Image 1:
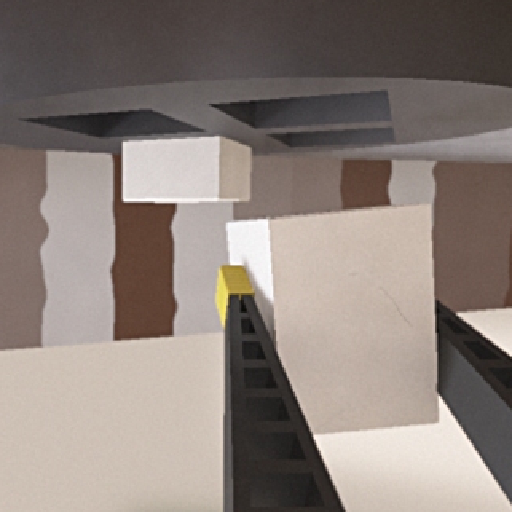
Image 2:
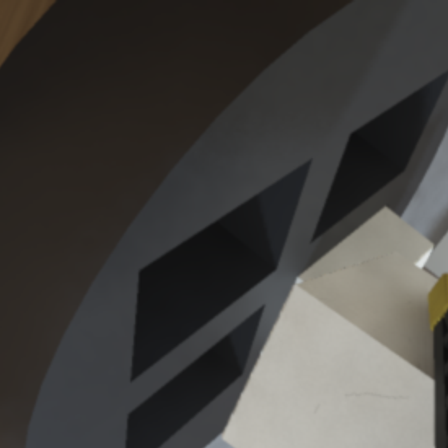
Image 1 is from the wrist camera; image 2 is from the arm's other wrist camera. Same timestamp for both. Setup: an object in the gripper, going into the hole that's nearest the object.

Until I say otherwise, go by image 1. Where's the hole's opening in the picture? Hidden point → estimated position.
(308, 113)
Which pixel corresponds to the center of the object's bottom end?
(313, 213)
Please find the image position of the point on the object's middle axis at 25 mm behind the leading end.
(318, 297)
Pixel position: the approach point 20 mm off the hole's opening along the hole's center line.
(305, 183)
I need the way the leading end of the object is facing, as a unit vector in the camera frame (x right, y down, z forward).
[-0.10, -0.99, -0.11]
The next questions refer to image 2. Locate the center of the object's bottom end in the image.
(315, 335)
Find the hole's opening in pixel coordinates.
(221, 270)
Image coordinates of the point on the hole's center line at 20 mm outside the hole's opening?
(284, 320)
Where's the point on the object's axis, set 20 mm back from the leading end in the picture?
(381, 381)
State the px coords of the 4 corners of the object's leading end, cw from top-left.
(293, 285), (392, 252), (329, 368), (222, 433)
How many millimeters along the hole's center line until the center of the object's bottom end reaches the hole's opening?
28.6 mm
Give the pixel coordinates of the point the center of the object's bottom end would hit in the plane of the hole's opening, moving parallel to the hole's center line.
(224, 262)
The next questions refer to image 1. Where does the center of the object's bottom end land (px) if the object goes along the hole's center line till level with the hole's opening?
(317, 112)
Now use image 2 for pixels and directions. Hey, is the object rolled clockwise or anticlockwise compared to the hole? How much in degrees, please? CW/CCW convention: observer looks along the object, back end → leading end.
25° clockwise
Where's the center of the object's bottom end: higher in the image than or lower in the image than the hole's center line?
higher
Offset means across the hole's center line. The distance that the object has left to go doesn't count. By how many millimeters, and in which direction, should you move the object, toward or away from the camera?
1.6 mm away from the camera
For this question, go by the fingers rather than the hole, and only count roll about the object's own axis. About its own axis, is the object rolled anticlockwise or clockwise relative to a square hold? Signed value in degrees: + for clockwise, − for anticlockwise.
0
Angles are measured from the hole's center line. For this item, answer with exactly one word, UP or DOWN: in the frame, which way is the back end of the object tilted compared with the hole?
UP
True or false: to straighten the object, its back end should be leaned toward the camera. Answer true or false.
false
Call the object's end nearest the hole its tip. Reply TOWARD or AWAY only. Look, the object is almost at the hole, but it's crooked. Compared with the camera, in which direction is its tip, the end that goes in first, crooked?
AWAY
